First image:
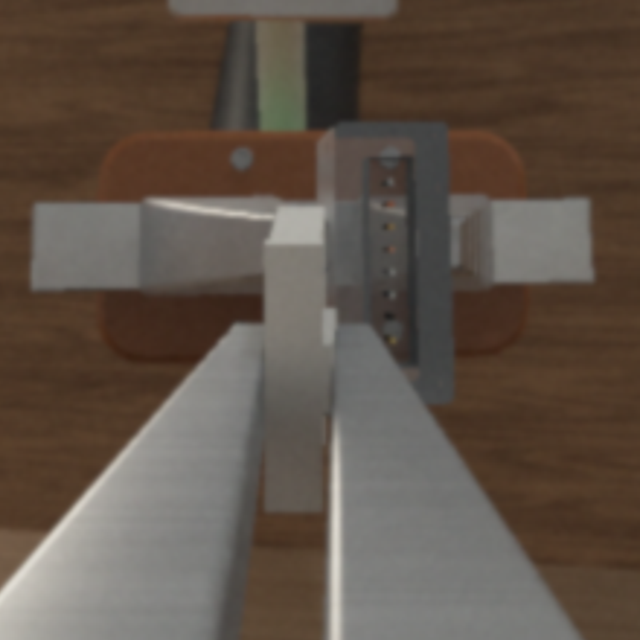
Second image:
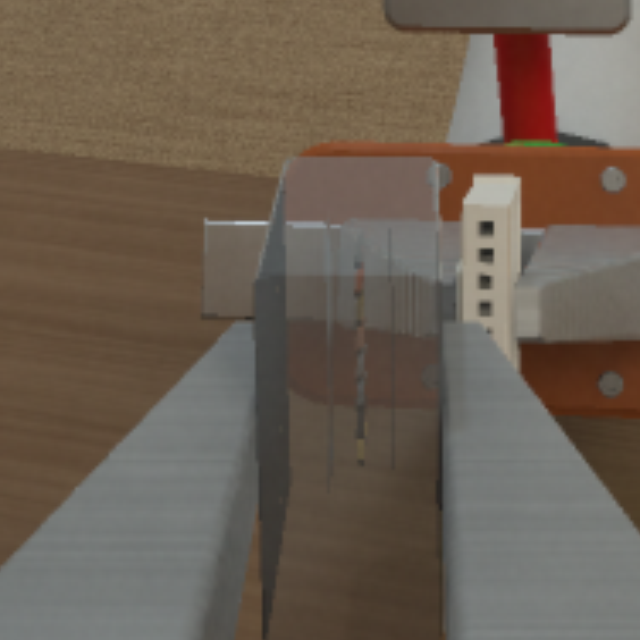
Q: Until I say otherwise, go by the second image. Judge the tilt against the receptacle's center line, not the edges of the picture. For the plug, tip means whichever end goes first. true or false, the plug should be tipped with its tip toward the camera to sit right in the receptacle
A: false
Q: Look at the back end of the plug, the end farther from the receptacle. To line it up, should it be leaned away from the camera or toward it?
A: Toward it
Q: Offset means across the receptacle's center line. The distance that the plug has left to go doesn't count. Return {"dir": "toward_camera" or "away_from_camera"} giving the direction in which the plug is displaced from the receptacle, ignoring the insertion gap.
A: {"dir": "away_from_camera"}
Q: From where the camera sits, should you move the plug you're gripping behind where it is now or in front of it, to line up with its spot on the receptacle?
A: In front
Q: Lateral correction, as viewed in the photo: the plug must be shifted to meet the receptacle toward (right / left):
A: Left
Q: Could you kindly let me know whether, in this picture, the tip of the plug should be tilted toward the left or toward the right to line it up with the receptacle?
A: The tip should be tilted toward the right.
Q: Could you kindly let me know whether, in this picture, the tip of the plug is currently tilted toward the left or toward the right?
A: The tip is tilted toward the left.
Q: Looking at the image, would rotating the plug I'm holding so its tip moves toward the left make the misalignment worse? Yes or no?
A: Yes
